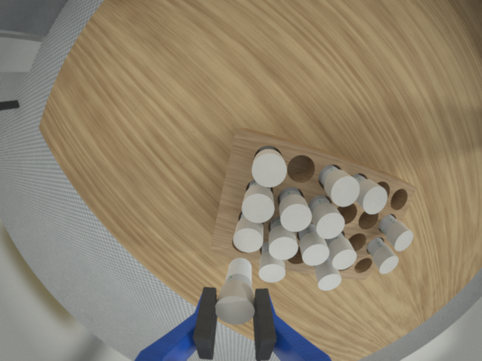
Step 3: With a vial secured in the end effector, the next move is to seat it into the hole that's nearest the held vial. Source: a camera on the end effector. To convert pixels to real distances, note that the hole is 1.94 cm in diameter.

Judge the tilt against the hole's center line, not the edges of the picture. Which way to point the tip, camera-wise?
Toward the camera.
